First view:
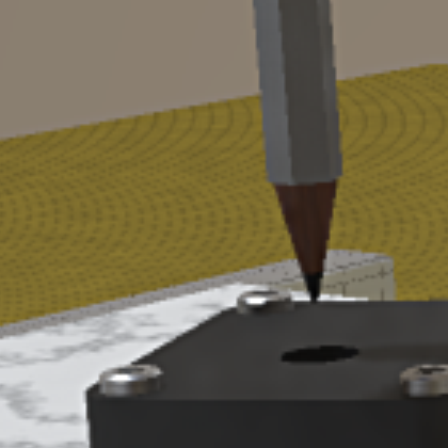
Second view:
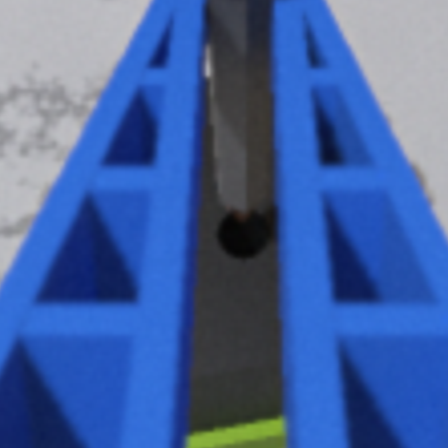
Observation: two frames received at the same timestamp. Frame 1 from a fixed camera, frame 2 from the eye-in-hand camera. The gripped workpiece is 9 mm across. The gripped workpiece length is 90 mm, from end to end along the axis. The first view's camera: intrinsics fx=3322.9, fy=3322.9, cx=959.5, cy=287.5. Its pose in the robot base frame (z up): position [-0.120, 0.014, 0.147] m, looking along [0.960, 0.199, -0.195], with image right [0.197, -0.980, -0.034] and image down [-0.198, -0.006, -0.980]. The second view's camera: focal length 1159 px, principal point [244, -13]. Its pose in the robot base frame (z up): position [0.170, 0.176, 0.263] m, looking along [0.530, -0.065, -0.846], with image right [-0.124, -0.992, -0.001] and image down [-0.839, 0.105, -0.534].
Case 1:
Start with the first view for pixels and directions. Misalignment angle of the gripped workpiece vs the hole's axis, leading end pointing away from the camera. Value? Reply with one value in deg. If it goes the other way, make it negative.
-0.1

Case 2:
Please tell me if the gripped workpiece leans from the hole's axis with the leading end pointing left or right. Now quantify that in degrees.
right, 0.2°

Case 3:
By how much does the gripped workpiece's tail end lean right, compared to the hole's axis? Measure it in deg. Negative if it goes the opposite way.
-0.2
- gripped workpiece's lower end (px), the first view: [314, 301]
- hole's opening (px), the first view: [319, 354]
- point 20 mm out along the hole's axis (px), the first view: [307, 189]
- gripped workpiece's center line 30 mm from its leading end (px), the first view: [295, 50]
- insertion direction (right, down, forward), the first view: [0.03, 0.98, 0.20]
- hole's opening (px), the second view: [243, 233]
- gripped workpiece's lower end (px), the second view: [242, 220]
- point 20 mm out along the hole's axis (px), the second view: [243, 190]
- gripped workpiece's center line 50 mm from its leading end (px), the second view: [240, 87]
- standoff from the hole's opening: 6.4 mm
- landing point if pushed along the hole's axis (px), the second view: [242, 233]
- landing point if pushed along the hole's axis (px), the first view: [318, 354]
